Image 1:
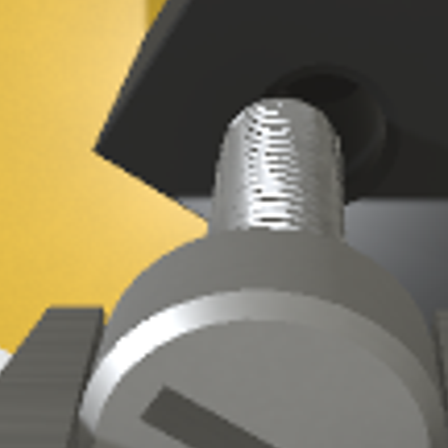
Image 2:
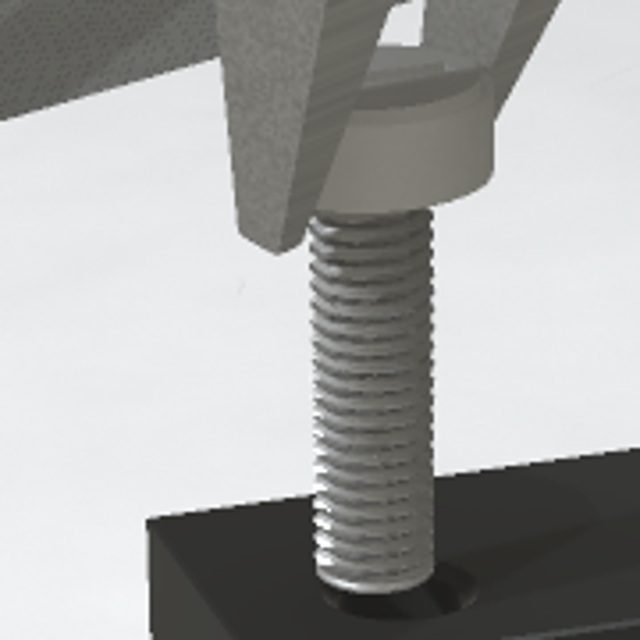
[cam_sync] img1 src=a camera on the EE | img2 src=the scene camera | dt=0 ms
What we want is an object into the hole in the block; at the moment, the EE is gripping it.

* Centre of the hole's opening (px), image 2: (399, 588)
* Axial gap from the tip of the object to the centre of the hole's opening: 3 mm
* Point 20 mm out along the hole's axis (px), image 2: (398, 404)
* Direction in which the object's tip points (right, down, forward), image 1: [0.03, -0.53, 0.85]
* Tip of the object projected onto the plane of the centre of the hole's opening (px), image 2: (374, 602)
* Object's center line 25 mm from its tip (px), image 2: (372, 337)
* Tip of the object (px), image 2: (374, 570)
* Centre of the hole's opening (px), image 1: (323, 139)
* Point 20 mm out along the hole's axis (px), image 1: (325, 221)
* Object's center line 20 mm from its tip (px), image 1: (276, 238)
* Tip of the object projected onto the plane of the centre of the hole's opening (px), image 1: (282, 139)
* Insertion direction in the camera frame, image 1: [0.03, -0.53, 0.85]
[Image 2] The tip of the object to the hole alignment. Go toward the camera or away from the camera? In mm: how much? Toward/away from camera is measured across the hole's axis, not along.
3 mm away
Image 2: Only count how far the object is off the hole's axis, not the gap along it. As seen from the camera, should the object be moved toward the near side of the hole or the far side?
far
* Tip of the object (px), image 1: (281, 152)
